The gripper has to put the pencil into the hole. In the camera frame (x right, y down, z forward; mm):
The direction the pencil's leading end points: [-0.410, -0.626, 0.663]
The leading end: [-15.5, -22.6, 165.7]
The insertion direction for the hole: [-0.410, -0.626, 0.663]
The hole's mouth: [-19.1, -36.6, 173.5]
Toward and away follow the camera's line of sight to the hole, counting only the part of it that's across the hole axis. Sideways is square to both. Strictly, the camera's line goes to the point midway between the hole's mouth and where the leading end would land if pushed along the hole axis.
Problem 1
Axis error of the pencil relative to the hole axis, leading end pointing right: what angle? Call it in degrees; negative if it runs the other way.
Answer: 0
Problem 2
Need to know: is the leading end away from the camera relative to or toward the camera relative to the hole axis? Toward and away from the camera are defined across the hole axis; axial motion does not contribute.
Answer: away
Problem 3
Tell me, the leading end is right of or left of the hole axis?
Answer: left
